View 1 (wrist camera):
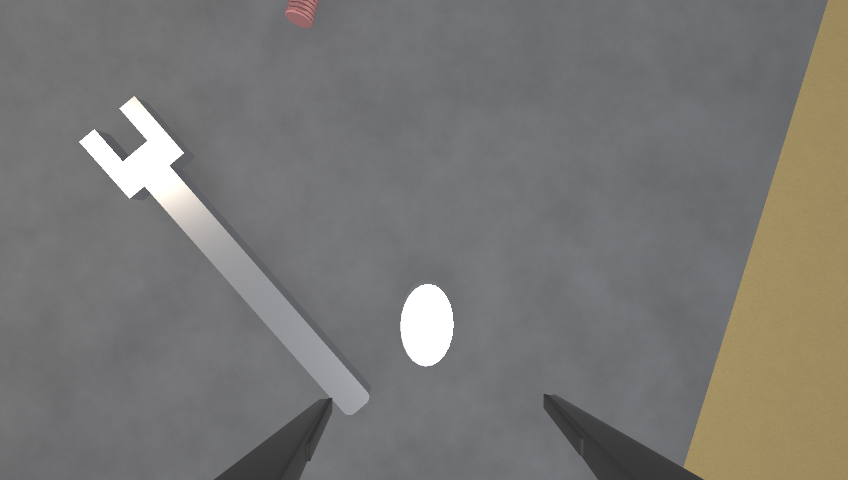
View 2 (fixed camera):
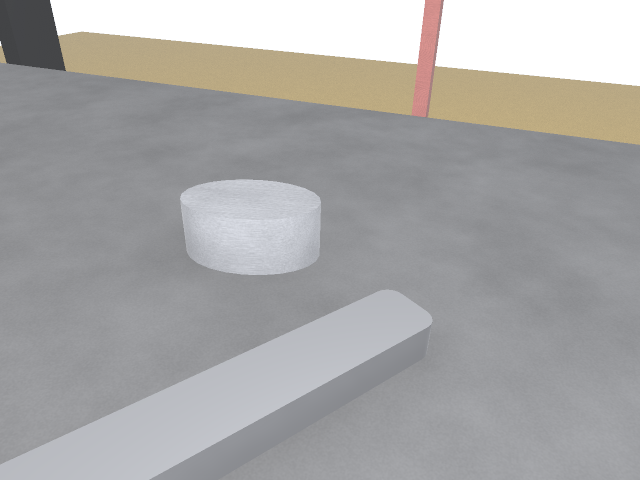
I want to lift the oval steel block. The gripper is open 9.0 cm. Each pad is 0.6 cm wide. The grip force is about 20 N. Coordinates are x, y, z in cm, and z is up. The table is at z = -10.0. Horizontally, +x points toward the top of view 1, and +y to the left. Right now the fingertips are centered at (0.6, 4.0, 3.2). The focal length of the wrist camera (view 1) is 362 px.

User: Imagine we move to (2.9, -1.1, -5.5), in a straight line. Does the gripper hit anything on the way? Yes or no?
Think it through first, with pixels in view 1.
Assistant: Path of the gripper's tip: (438, 402) to (505, 306)
Height above the table: 13.2 cm to 4.5 cm
Nothing is in the way.
Answer: No

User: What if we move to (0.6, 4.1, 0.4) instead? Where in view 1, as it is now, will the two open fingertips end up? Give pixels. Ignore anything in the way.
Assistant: (341, 378) and (520, 375)

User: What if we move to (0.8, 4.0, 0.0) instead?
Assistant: (346, 372) and (520, 369)

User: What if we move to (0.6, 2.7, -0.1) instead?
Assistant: (370, 373) and (543, 371)

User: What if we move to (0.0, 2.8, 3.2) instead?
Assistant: (359, 417) and (568, 413)
